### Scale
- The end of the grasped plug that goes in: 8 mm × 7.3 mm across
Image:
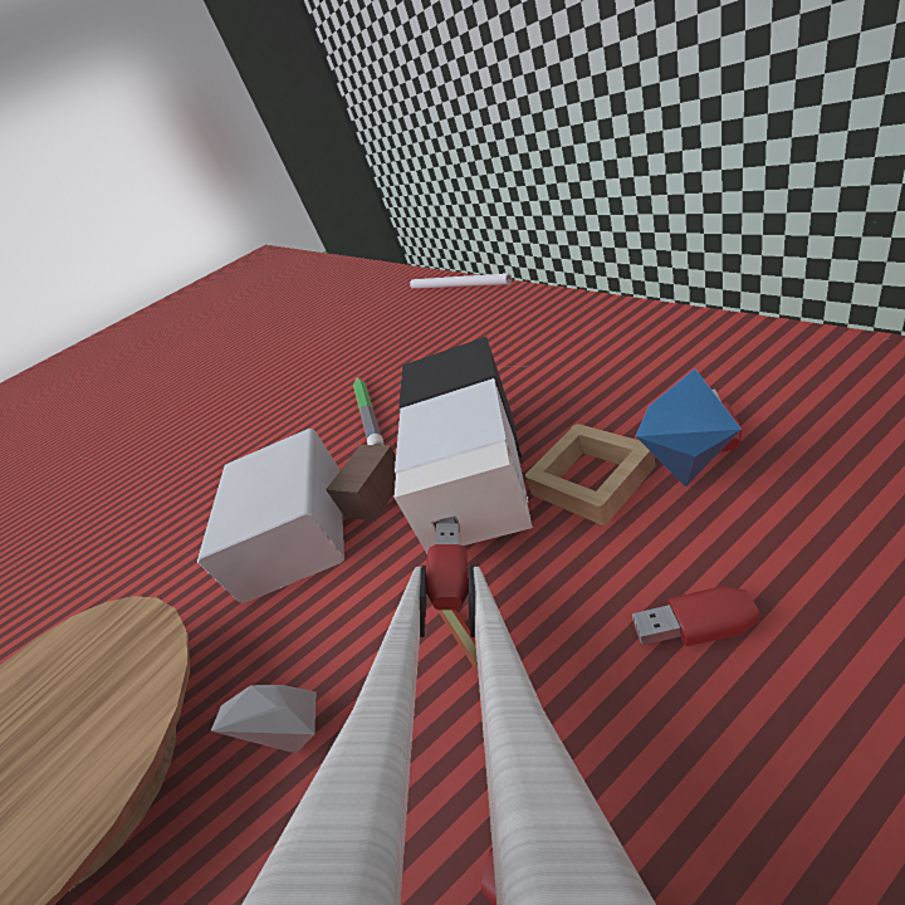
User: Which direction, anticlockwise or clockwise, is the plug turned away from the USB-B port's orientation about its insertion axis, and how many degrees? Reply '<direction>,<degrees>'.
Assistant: clockwise,20

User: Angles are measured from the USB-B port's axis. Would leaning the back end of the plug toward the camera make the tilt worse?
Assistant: Yes

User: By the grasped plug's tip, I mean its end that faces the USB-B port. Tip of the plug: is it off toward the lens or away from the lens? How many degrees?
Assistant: Away from the lens, 4°

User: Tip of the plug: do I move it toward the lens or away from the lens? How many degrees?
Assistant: Toward the lens, 4°
